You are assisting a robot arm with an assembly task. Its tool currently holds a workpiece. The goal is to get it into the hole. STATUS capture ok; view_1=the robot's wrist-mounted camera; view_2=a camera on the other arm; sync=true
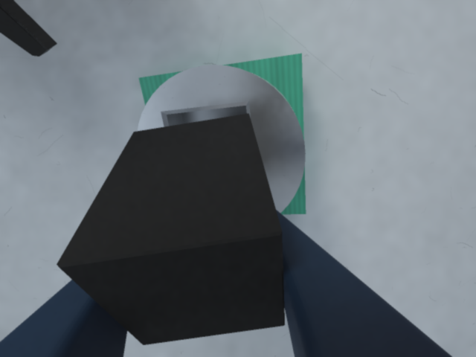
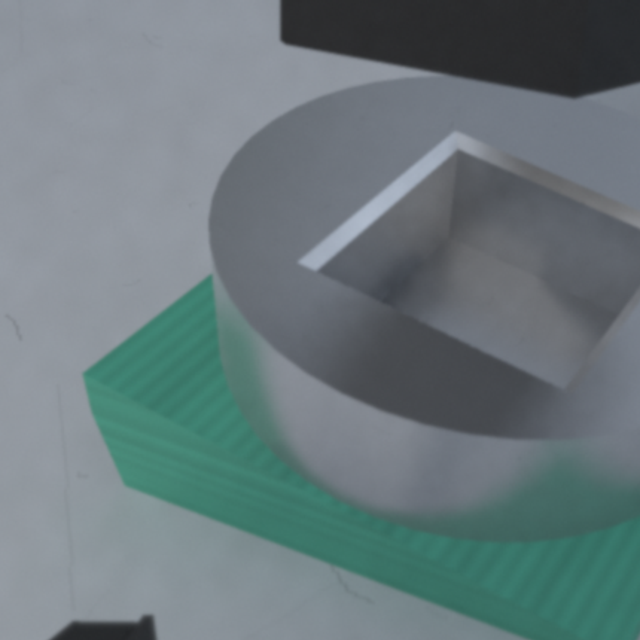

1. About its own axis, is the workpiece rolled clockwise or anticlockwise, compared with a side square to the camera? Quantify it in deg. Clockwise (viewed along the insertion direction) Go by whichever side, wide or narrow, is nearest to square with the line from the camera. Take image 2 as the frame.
clockwise, 26°

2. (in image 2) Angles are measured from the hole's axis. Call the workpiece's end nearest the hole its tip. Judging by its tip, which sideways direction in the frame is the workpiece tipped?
Right

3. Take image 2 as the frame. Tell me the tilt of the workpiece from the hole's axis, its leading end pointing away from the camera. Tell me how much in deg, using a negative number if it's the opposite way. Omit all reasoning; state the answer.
-22

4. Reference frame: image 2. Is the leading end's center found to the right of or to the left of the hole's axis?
left

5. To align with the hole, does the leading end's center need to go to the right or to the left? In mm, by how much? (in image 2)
right, 5.1 mm

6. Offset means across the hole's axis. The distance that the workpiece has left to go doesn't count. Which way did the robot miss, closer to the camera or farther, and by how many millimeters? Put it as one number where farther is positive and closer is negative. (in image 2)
+2.1 mm

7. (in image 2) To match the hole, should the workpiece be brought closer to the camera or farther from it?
Closer

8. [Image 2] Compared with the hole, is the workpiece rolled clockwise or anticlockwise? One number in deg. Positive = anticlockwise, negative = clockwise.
0

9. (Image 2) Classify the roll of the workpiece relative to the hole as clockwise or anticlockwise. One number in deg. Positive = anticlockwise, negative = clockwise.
0
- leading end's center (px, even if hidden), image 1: (204, 168)
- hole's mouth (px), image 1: (210, 151)
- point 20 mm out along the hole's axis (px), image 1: (197, 163)
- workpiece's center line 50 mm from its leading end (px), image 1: (195, 301)
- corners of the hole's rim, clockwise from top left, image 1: (164, 114), (245, 105), (253, 186), (181, 189)
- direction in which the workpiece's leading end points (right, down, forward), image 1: [-0.08, -0.61, 0.79]
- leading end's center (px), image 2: (496, 60)
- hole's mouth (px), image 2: (506, 246)
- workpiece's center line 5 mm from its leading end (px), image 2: (500, 20)
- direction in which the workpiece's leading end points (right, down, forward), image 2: [-0.12, 0.90, 0.42]
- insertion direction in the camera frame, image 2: [-0.17, 0.68, 0.72]
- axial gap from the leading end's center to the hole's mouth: 28.1 mm
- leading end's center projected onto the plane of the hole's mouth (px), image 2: (474, 232)
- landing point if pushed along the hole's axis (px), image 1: (221, 150)

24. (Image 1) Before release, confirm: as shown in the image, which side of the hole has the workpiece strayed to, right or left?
Right

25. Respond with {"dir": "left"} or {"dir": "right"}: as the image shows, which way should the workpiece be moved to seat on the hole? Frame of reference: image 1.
{"dir": "left"}

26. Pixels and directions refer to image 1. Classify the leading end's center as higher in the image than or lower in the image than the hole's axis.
higher
